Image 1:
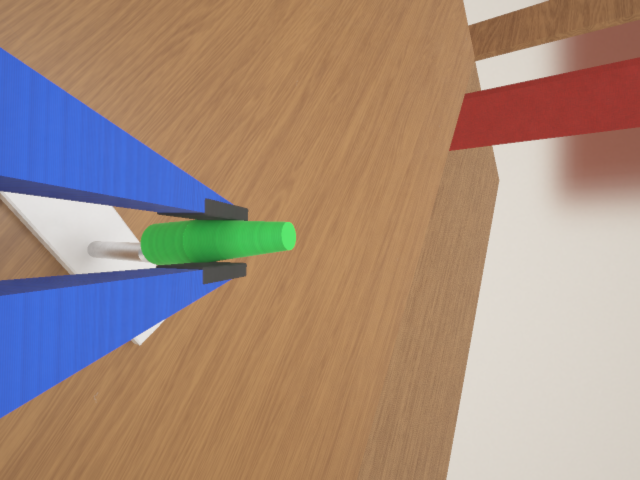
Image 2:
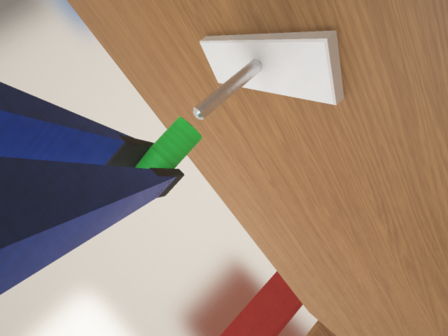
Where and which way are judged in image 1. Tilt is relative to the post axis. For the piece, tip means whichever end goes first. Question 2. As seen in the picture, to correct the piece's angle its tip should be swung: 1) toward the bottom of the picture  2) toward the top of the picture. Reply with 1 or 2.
2
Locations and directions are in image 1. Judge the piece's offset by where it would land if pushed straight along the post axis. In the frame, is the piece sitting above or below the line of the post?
Above
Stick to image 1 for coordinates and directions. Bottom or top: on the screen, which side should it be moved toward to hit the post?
bottom
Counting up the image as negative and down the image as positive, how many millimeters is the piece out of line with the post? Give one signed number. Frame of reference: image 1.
-3.7 mm
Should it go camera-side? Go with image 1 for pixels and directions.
No.
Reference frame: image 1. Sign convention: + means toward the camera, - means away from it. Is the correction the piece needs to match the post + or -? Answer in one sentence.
The correction is -.
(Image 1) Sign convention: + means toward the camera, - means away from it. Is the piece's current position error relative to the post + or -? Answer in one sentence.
The error is +.
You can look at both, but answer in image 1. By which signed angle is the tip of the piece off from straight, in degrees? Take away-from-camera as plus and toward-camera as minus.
-10°
